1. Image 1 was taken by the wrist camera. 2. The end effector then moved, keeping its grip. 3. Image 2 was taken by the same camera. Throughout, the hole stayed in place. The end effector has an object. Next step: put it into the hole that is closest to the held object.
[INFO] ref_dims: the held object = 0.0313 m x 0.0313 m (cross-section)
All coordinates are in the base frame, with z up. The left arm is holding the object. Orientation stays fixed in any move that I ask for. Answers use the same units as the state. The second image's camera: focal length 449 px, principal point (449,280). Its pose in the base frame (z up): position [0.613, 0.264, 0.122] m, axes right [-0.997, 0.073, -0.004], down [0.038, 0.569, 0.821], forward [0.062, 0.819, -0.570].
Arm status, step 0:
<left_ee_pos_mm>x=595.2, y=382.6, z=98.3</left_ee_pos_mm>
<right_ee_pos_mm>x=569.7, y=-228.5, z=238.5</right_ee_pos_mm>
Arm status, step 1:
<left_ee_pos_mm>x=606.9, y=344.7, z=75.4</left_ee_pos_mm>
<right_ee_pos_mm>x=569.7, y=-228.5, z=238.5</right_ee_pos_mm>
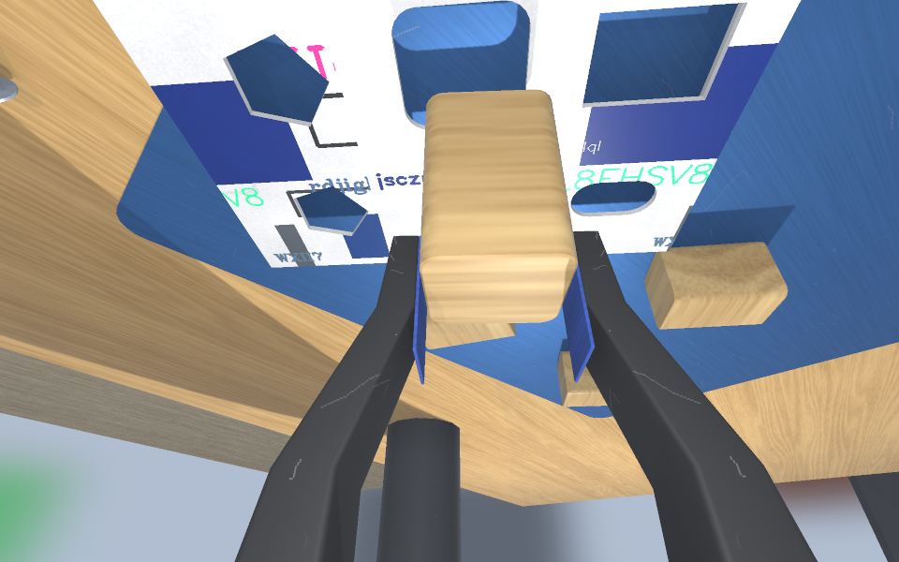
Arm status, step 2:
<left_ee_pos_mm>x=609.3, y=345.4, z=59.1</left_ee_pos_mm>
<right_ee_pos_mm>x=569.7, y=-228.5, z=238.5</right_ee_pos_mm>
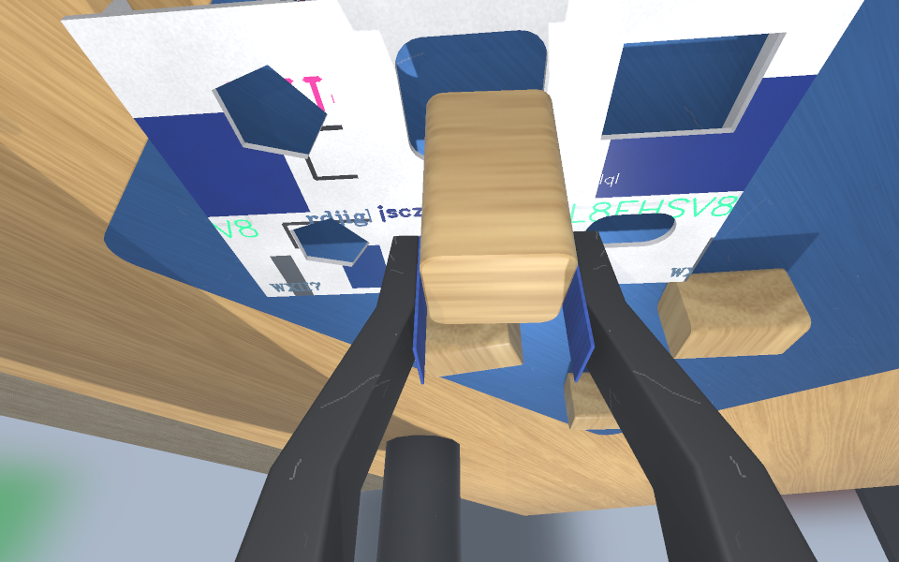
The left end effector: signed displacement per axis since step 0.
x=14.1, y=-37.2, z=-39.2
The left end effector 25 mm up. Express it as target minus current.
x=0.0, y=0.0, z=25.0
